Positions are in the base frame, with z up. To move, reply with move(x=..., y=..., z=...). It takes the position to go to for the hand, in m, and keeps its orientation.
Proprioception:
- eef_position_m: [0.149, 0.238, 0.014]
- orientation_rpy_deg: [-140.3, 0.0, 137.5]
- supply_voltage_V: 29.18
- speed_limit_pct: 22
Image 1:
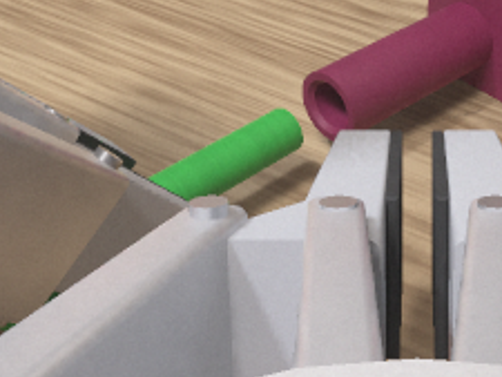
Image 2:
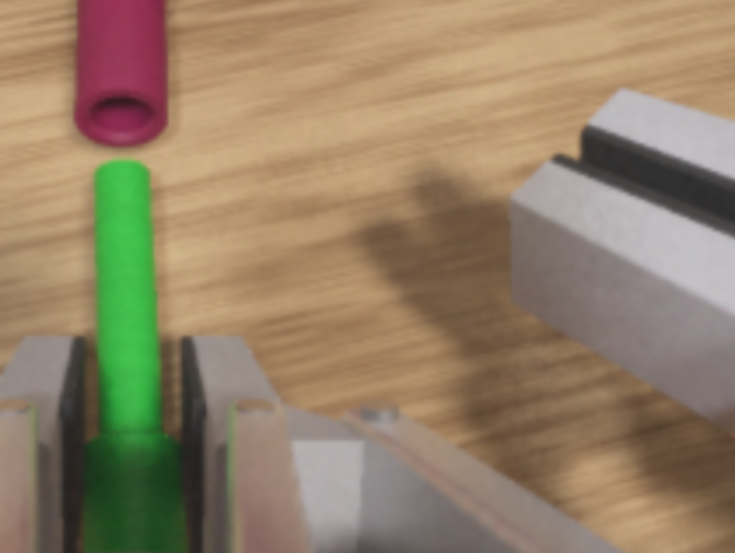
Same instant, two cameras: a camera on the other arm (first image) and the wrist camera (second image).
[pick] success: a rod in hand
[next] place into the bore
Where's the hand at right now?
[0.149, 0.238, 0.014]
